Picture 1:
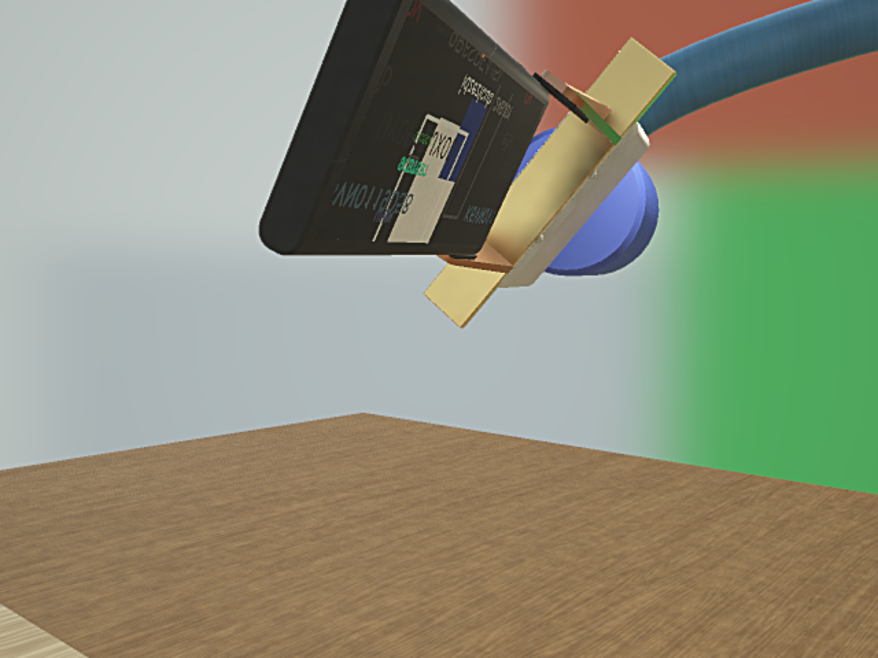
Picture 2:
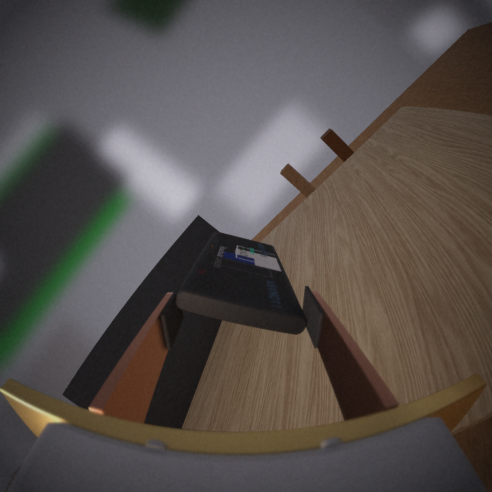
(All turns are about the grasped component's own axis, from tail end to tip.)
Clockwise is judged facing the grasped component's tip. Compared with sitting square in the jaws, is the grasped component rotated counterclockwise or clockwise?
Counterclockwise
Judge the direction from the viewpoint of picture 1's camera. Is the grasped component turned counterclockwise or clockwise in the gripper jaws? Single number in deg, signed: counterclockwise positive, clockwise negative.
+15
